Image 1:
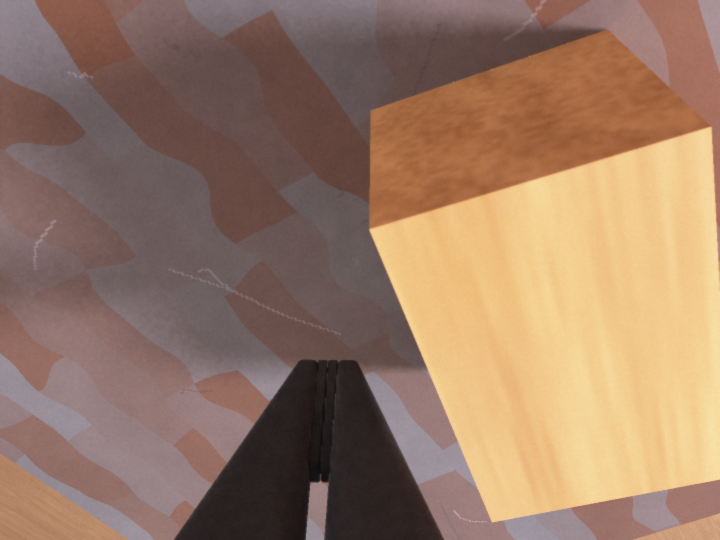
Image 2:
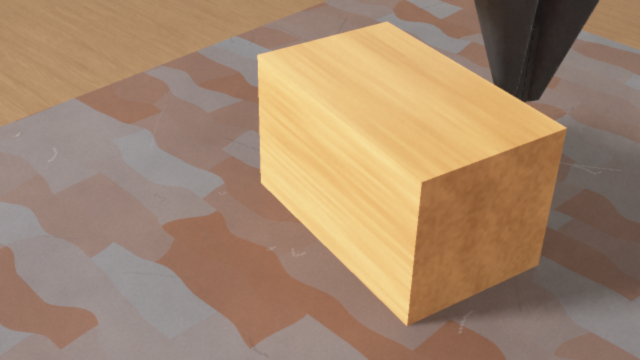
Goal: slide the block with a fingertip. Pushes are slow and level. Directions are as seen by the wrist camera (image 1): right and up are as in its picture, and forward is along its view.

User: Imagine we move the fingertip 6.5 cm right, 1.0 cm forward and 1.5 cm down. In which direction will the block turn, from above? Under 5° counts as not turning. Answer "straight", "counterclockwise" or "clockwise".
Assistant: counterclockwise

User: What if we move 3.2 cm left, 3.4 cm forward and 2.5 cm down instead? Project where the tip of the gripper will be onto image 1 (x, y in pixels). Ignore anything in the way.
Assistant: (225, 437)

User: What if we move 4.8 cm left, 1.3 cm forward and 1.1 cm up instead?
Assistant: (146, 318)

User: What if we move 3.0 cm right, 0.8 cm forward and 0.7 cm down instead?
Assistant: (450, 393)

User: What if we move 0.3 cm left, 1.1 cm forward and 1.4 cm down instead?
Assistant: (317, 415)

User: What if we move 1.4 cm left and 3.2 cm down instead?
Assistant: (271, 500)
